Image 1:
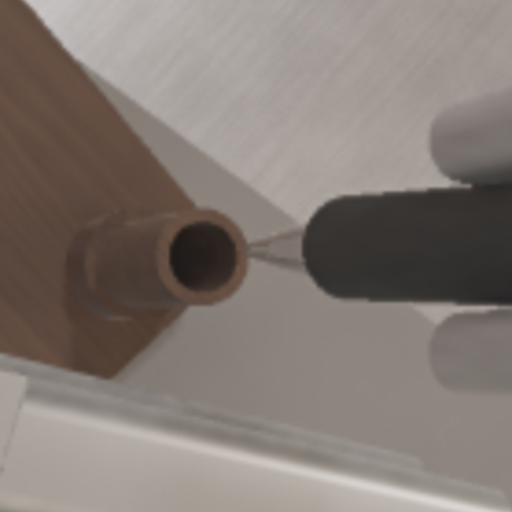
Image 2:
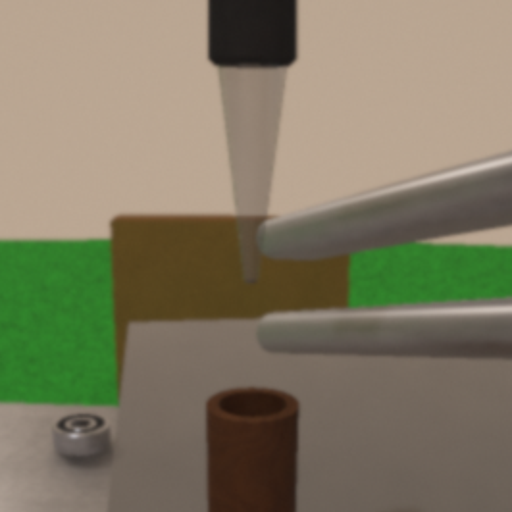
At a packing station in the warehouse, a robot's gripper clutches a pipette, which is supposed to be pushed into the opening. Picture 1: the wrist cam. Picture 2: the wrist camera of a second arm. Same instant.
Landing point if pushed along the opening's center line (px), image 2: (250,404)
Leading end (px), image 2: (251,281)
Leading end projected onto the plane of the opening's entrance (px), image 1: (204,255)
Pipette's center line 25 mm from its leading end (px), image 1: (321,248)
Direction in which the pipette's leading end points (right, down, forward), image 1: [-0.43, -0.05, 0.90]
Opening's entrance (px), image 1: (203,257)
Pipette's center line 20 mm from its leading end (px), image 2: (252,151)
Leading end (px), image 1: (249,249)
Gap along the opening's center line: 20.3 mm
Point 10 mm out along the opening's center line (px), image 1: (225,254)
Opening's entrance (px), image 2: (252,403)
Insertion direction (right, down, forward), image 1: [-0.41, -0.02, 0.91]
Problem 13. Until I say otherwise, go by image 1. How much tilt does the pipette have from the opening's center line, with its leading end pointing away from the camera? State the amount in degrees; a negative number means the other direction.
-1
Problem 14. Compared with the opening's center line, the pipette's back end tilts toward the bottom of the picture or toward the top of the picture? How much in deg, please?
2° down
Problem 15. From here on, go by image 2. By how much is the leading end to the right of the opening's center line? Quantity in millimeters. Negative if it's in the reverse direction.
-0.3
